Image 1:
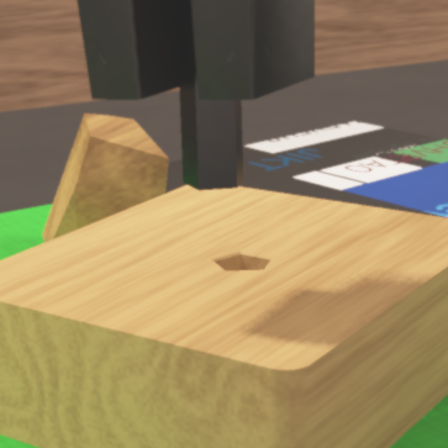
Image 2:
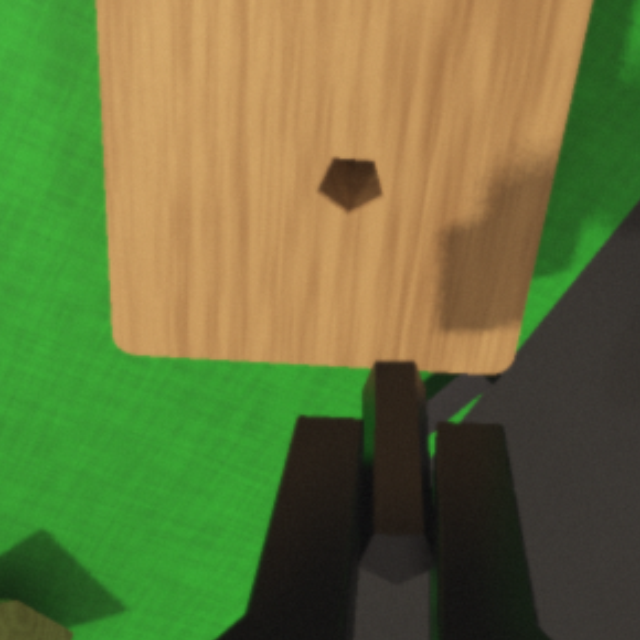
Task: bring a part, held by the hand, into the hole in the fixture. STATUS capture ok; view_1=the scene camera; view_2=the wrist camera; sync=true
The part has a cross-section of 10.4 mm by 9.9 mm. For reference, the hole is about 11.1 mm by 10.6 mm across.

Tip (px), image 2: x=394, y=381
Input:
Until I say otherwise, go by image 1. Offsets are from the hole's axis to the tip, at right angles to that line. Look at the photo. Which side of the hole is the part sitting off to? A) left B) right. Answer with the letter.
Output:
A
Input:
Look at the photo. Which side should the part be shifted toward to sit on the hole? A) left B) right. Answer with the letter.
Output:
B
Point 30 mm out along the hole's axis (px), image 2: x=350, y=293
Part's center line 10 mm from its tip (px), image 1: x=212, y=125
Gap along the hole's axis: 0.0224 m
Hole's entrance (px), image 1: x=243, y=261
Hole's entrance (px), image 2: x=351, y=184
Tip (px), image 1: x=214, y=183
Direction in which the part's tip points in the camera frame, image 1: [0.05, 0.97, 0.23]
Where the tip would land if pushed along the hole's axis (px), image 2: x=390, y=295
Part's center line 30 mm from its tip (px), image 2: x=397, y=537
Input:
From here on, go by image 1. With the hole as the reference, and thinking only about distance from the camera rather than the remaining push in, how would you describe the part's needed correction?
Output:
Further from the camera
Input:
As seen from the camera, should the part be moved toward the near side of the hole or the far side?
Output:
far
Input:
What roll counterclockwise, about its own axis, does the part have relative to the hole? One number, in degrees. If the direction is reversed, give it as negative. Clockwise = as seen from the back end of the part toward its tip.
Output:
4.6
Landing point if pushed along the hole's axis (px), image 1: x=217, y=307
